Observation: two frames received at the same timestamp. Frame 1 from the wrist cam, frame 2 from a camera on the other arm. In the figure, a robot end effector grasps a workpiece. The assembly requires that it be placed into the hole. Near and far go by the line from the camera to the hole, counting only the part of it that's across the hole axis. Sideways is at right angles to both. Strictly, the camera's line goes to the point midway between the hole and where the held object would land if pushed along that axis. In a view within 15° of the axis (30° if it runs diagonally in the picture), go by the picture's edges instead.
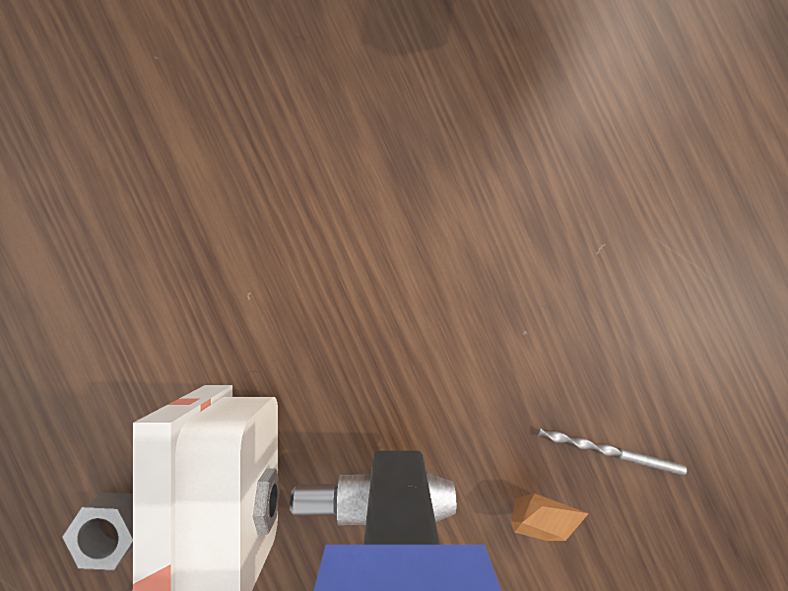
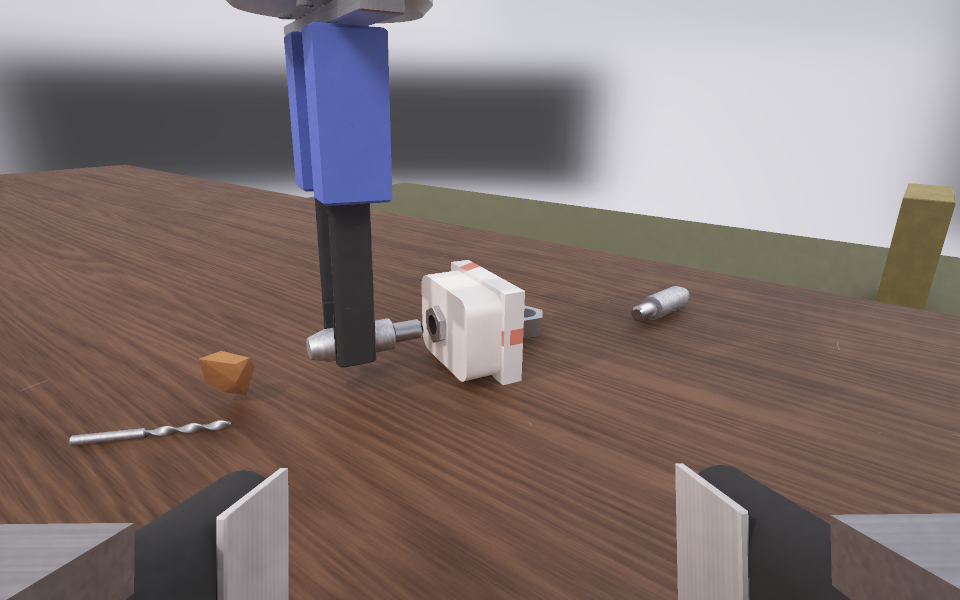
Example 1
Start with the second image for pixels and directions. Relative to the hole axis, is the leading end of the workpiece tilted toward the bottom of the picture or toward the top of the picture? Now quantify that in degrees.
0°
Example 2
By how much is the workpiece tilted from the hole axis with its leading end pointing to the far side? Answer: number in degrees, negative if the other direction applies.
1
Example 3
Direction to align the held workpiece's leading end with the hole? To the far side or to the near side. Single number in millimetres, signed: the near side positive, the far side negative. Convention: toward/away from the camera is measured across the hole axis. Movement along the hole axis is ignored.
0.6
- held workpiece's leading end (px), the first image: [291, 500]
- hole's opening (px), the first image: [273, 500]
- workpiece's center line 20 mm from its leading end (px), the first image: [359, 499]
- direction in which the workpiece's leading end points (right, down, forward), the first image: [-1.00, 0.01, -0.01]
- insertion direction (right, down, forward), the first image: [-1.00, 0.00, -0.02]
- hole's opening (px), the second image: [432, 324]
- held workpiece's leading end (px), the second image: [420, 328]
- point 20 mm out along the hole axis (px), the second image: [388, 332]
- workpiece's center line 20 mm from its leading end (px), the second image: [376, 336]
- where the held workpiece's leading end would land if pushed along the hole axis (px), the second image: [432, 326]
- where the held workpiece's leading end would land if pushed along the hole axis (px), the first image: [273, 500]
